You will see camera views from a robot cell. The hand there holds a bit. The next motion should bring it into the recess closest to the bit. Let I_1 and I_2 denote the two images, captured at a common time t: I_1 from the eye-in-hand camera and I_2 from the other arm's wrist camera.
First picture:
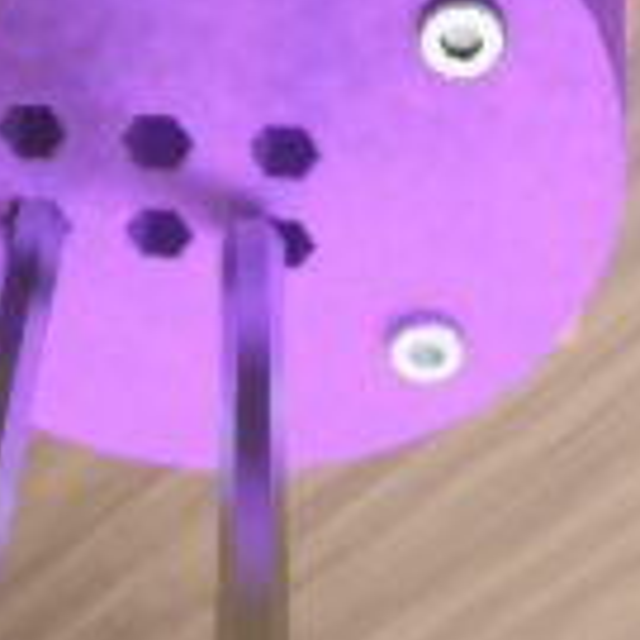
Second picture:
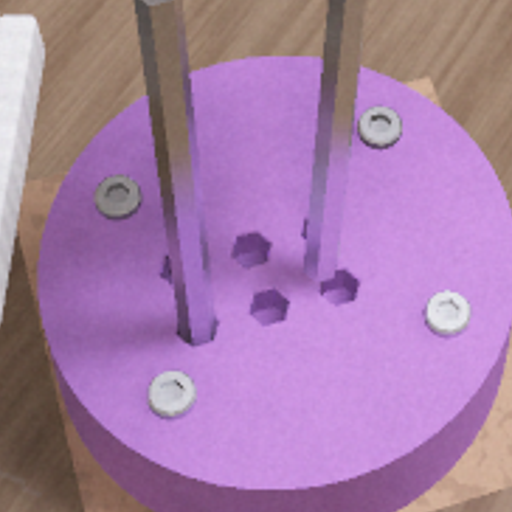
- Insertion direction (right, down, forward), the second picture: [-0.06, 0.58, 0.81]
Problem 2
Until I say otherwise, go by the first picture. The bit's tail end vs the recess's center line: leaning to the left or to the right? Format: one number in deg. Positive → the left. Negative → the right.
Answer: -5
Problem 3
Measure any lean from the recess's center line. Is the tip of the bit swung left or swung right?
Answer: It's swung left.
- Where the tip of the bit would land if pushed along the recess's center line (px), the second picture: (320, 276)
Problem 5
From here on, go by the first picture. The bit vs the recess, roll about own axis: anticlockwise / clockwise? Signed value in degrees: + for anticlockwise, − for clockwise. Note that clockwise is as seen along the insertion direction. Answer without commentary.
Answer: +2
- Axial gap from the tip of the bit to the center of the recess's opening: 2.1 mm
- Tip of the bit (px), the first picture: (252, 240)
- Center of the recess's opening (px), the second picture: (339, 286)
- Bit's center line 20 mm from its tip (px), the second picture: (330, 174)
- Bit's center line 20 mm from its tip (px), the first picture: (252, 423)
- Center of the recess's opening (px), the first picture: (280, 244)
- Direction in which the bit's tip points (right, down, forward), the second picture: [-0.12, 0.67, 0.73]
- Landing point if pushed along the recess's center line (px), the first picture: (255, 221)
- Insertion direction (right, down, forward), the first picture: [0.09, -0.83, 0.55]
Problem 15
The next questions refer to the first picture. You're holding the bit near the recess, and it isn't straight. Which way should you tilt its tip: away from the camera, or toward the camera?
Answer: toward
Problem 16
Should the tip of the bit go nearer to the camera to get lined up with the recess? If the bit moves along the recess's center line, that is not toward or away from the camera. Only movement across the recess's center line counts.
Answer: No
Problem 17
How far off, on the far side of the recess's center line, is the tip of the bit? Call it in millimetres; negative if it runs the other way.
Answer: -1.9
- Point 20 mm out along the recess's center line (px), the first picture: (255, 443)
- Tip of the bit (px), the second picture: (320, 268)
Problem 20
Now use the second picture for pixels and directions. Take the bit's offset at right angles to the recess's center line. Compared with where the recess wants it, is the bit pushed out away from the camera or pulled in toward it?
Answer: Pushed out
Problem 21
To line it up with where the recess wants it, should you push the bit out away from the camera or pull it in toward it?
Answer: Pull in
